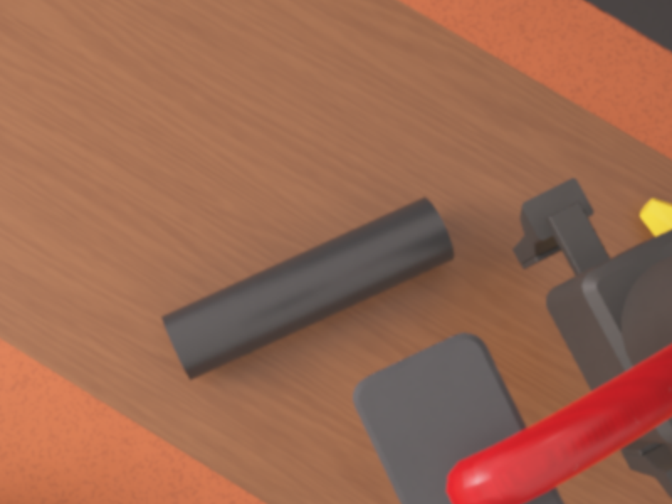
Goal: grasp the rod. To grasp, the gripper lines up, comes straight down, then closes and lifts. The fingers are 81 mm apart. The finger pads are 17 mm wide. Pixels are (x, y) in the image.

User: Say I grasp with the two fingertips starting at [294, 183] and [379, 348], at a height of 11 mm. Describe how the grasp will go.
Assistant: It's held firmly, and lifts cleanly.
